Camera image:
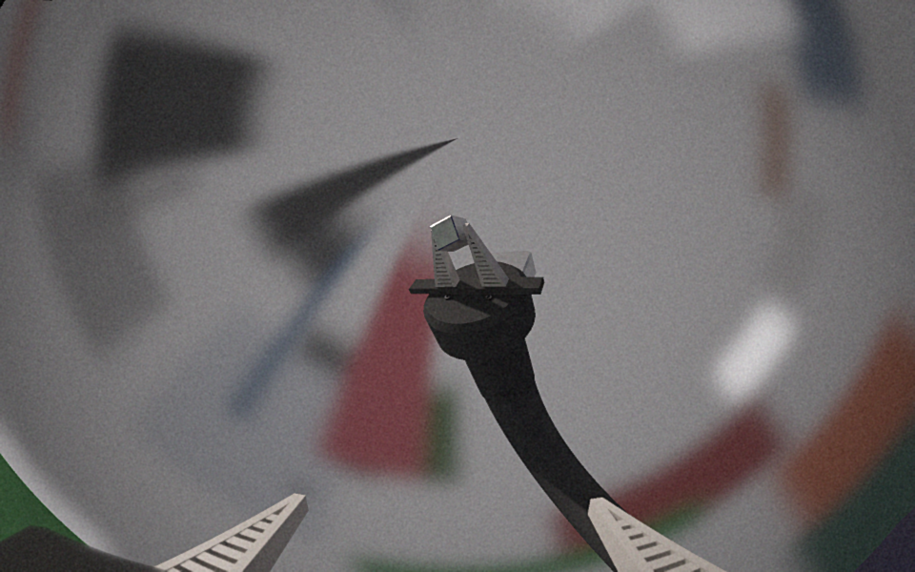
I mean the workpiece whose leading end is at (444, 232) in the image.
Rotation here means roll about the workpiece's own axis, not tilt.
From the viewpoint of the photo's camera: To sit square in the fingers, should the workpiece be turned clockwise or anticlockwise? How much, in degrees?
clockwise, 19.4°
